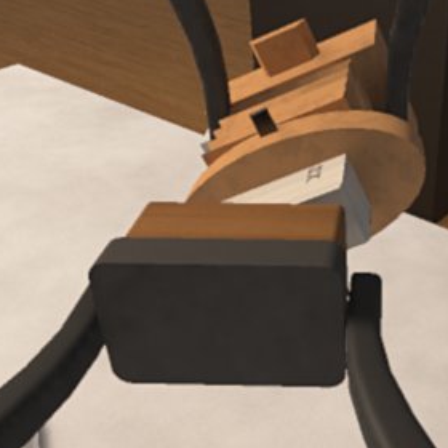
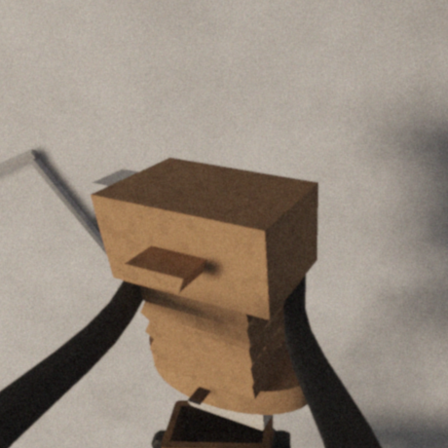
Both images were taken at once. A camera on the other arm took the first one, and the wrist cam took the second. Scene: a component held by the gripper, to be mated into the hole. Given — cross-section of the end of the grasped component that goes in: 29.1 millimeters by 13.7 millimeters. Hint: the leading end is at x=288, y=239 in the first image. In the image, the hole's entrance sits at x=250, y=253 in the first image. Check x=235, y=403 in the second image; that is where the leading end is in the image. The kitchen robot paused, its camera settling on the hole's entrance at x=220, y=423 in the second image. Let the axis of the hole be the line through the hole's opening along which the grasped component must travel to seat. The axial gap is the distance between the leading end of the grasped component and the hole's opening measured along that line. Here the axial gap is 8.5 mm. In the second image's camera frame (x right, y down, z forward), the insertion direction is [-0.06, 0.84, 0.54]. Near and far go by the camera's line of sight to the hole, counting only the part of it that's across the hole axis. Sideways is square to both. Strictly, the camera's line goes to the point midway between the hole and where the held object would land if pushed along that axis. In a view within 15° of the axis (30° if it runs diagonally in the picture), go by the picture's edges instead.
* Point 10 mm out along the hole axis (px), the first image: x=260, y=227
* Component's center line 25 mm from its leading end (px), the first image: x=301, y=184
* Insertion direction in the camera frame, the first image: [-0.03, 0.54, -0.84]
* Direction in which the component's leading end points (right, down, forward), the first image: [0.00, 0.55, -0.84]
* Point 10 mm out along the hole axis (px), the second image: x=218, y=404
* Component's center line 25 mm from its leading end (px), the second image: x=229, y=350
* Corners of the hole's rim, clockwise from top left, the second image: x=181, y=405, x=266, y=407, x=262, y=443, x=169, y=441
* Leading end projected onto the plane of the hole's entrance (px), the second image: x=237, y=420
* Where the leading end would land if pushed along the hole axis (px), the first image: x=281, y=261
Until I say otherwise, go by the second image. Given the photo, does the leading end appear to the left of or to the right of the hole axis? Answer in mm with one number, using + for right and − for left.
6.0
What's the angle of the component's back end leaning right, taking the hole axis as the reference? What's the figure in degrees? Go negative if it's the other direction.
-2
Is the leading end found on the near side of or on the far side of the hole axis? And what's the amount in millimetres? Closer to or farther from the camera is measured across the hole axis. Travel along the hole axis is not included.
0.4 mm to the far side
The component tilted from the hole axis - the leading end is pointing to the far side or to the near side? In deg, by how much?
0°
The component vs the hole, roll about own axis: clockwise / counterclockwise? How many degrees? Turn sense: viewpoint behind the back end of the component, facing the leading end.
22° clockwise
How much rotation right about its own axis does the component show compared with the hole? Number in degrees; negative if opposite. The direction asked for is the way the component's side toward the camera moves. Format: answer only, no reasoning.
-22
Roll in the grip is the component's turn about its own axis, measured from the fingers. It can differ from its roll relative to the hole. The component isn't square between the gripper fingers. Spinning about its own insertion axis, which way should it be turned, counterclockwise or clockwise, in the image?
counterclockwise
